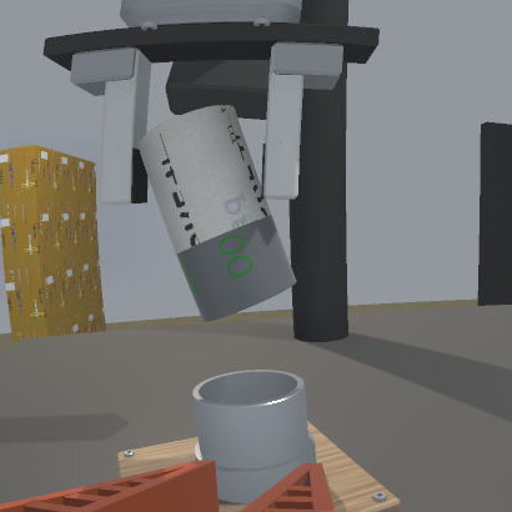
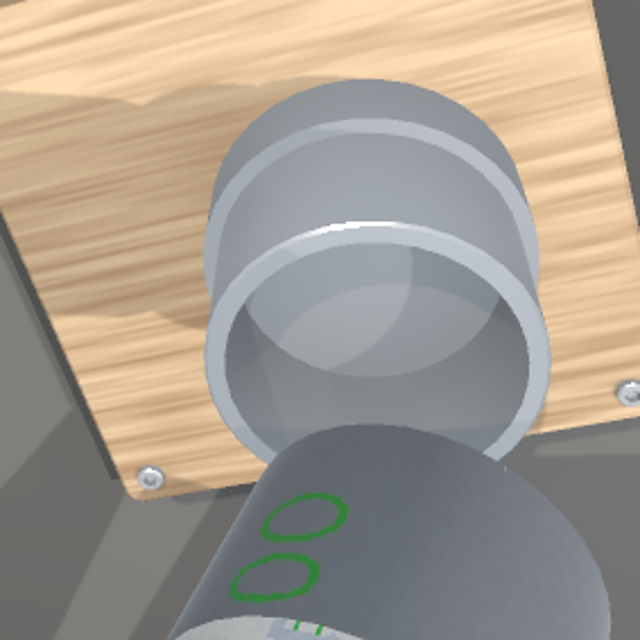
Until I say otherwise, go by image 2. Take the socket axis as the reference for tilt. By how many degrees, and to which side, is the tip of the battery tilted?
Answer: 19° to the right
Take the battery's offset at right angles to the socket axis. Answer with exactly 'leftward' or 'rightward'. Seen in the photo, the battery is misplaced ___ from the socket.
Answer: rightward
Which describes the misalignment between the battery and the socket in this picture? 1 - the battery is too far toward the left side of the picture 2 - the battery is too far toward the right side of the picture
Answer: 2
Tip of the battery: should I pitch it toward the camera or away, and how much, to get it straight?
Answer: Toward, 4°
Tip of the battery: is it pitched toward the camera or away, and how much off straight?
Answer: Away, 4°
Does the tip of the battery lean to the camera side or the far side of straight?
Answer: It leans to the far side, by 4°.
